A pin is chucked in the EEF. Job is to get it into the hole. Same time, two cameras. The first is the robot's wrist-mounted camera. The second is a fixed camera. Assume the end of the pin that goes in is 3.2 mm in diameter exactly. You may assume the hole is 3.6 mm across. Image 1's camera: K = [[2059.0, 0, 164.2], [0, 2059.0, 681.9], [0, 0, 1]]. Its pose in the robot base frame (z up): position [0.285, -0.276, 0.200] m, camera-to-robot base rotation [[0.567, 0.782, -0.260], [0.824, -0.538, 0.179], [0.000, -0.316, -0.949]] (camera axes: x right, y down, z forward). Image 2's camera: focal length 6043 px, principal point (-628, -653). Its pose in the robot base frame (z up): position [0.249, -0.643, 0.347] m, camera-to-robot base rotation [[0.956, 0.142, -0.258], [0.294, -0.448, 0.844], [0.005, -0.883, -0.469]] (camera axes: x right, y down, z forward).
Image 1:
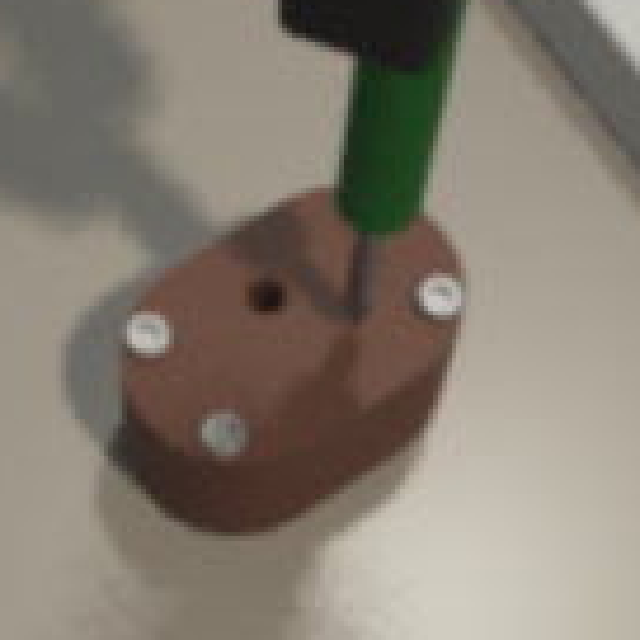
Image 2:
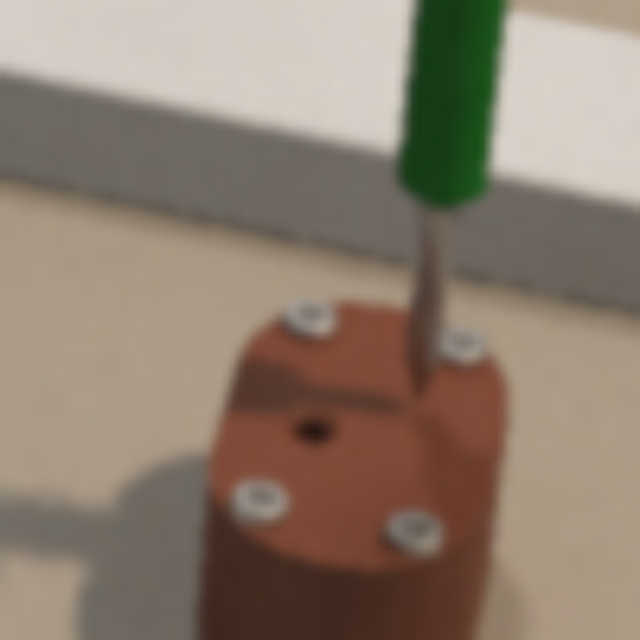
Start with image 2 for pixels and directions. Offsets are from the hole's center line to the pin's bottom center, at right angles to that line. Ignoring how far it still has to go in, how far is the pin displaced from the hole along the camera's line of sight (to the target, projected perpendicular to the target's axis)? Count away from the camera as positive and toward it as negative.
+4.3 mm

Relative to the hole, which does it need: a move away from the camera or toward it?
toward

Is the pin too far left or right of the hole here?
right

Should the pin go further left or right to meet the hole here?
left
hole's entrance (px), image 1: (265, 293)
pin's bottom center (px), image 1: (355, 324)
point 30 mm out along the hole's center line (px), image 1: (281, 129)
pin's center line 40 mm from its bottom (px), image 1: (397, 97)
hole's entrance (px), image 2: (312, 426)
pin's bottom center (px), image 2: (418, 400)
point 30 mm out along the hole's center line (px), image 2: (338, 149)
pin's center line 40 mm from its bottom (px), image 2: (457, 28)
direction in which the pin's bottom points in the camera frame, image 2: [0.00, 0.88, 0.47]
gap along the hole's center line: 1.0 mm
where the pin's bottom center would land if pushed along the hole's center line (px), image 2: (417, 409)
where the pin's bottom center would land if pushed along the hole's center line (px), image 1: (354, 329)

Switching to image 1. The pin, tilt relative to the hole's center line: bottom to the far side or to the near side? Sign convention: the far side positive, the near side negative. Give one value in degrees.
0

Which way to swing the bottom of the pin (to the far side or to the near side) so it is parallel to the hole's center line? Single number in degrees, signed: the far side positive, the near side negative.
0

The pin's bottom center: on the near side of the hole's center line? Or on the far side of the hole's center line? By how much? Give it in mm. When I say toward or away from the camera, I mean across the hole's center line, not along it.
near side, 2.8 mm
